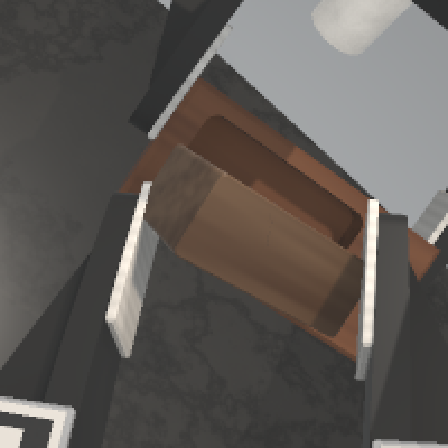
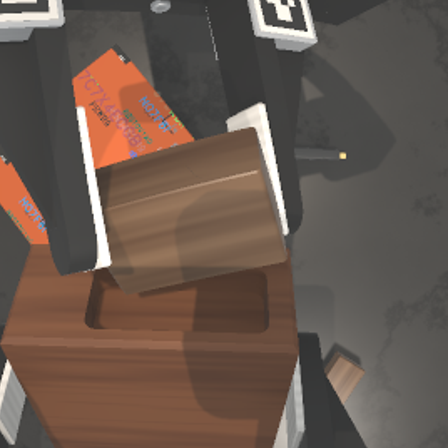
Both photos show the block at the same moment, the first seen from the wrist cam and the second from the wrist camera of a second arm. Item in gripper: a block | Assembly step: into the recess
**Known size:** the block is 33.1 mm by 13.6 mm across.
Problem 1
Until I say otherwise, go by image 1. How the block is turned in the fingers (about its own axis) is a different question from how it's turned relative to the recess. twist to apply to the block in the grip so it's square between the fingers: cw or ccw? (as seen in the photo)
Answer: ccw

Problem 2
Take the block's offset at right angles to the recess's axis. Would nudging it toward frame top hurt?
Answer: No

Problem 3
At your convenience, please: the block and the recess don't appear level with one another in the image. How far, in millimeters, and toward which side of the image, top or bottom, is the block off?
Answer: Toward the bottom, 2.1 mm

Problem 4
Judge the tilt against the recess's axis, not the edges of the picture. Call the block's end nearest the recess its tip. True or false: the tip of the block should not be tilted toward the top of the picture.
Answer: True

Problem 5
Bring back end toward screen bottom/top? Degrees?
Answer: Toward screen top, 9.1°

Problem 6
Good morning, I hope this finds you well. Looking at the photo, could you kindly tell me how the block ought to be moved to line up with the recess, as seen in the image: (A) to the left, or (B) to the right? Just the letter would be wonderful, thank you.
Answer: B

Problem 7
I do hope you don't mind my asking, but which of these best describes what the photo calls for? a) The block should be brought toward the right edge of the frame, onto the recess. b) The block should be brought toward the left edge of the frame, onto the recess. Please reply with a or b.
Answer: a

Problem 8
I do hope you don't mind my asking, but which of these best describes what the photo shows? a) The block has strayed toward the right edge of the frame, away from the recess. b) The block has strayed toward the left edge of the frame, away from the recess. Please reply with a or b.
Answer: b

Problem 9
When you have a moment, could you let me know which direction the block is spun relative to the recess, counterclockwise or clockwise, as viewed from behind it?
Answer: Counterclockwise

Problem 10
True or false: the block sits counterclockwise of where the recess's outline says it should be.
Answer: True.

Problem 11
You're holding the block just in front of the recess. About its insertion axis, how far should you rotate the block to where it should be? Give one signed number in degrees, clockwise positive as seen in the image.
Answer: +1.9°

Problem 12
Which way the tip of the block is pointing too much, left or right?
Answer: It points too much to the left.

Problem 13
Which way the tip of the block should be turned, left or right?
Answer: It should be turned to the right.
